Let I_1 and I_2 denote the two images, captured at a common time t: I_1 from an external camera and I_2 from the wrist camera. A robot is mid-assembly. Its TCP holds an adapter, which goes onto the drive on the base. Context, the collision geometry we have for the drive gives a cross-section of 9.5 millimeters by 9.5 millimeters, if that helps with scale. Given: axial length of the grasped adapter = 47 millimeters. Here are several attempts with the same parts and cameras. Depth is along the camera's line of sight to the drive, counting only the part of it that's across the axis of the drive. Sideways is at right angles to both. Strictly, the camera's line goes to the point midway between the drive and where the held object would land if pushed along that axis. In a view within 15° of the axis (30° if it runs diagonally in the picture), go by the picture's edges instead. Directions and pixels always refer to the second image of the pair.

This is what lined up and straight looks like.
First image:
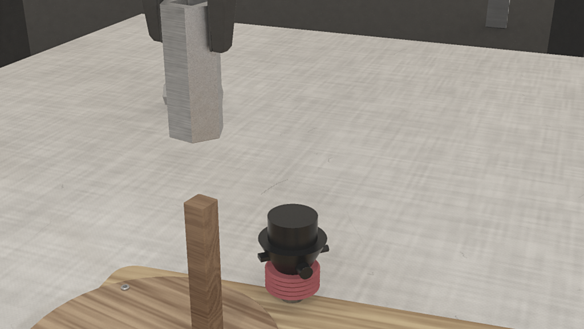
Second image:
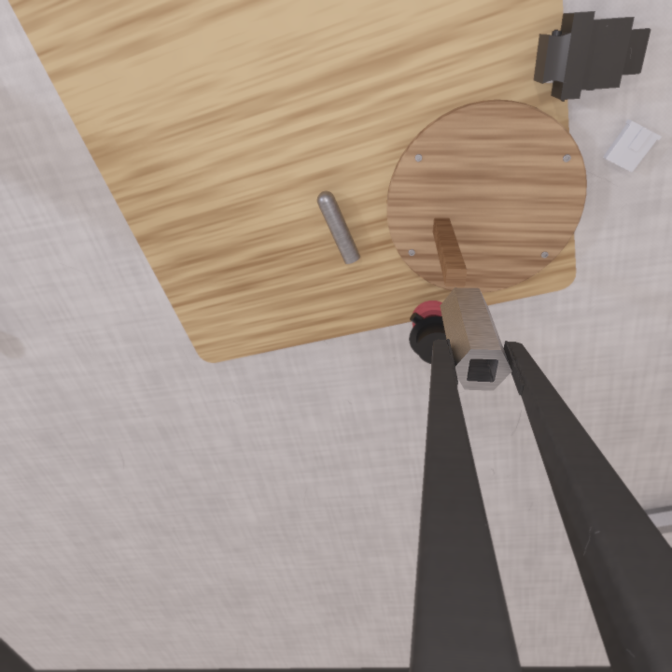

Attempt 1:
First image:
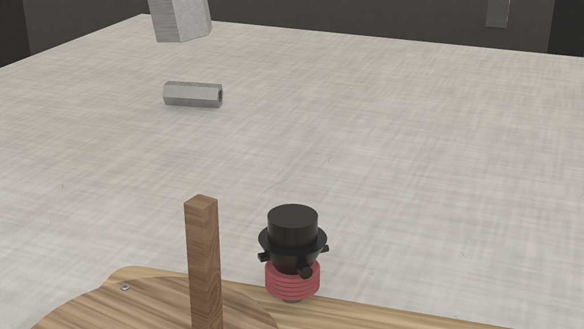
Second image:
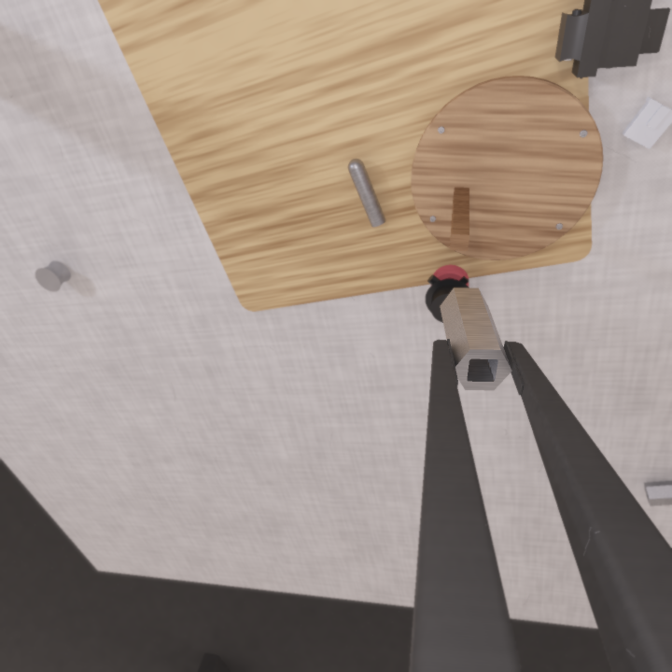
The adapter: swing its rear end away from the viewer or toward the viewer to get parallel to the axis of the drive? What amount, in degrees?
away, 3°
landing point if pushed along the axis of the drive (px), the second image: (464, 243)
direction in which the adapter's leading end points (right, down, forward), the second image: [0.08, -0.54, 0.84]

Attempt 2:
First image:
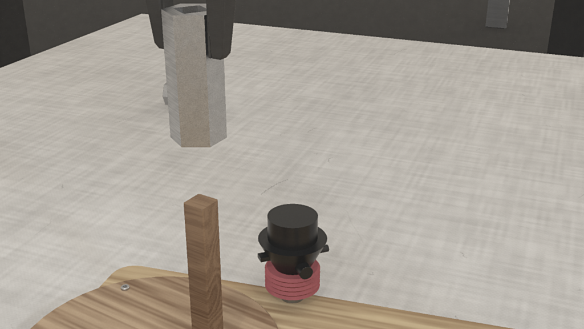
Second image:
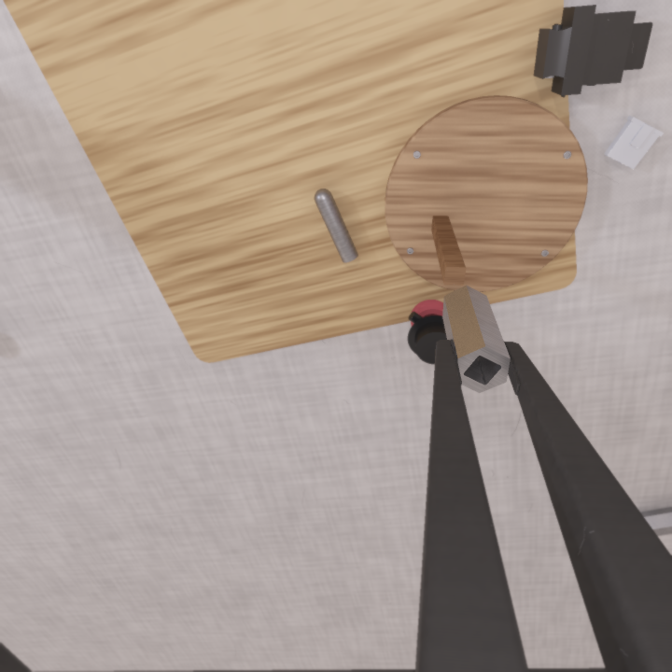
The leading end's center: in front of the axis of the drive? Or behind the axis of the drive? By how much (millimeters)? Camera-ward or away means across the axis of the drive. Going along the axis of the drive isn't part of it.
behind, 2.7 mm
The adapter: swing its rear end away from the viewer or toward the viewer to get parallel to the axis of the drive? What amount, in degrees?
0°
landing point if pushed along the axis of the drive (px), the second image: (457, 280)
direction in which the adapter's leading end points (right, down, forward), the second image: [0.08, -0.54, 0.84]

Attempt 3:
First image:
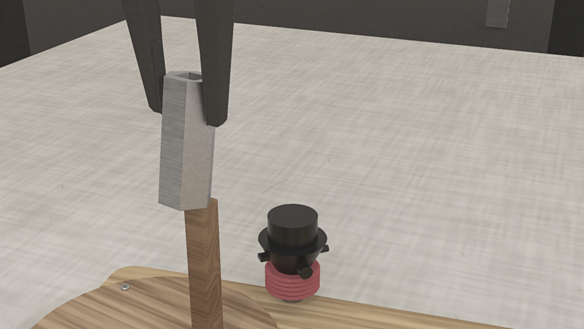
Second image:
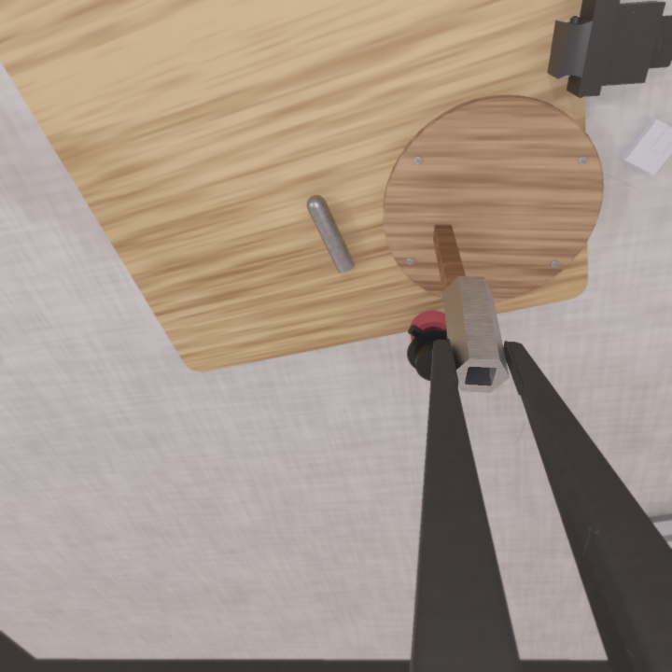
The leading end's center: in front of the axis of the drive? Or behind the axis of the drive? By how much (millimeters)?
in front, 4.1 mm
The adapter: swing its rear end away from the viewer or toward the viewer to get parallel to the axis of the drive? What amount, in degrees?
toward, 8°
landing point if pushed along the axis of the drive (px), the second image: (467, 291)
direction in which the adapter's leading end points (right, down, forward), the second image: [0.09, -0.70, 0.71]

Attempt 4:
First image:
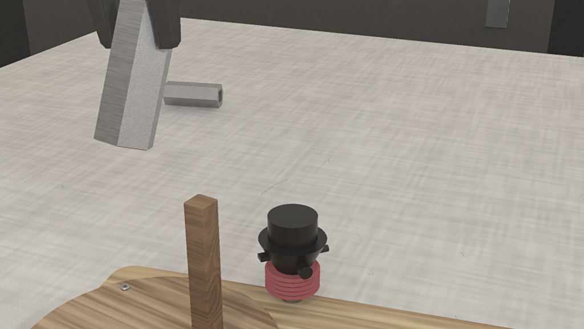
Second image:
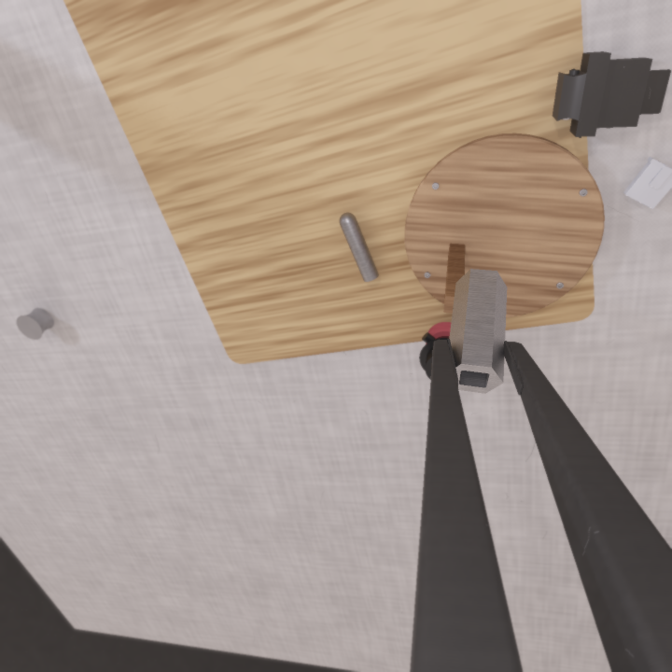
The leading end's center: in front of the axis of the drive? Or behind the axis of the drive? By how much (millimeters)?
in front, 26.2 mm
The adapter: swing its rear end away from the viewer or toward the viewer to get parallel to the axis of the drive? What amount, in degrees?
toward, 21°
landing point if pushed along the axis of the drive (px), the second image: (479, 255)
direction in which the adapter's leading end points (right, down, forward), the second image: [0.23, -0.79, 0.57]

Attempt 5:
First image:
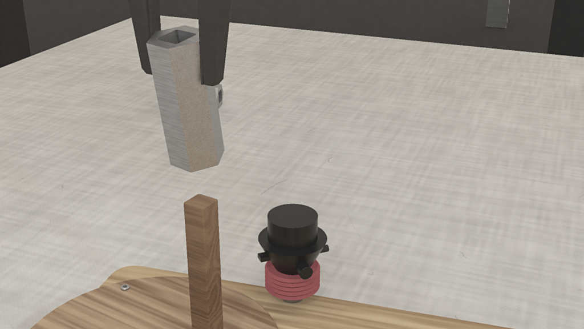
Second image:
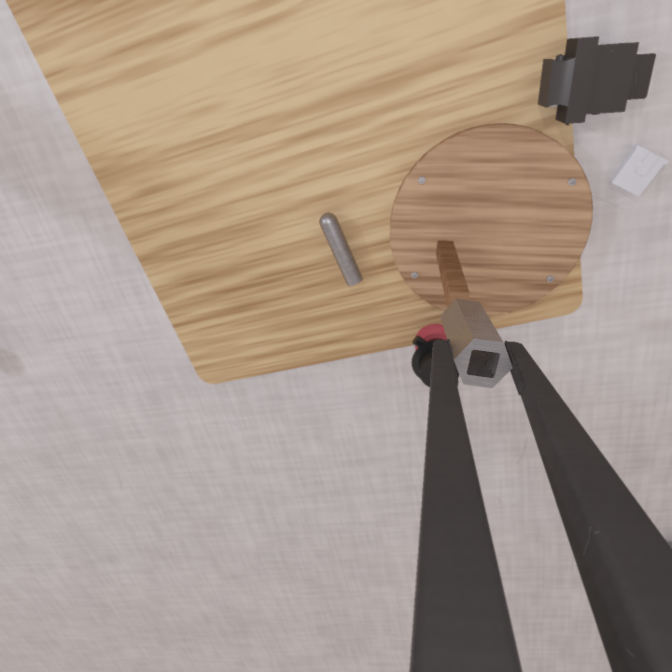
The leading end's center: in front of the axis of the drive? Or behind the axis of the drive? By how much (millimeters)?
in front, 0.2 mm
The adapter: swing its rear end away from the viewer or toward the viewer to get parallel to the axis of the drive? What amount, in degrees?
away, 8°
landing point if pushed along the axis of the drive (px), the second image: (458, 301)
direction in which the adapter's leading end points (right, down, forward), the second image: [0.09, -0.37, 0.92]
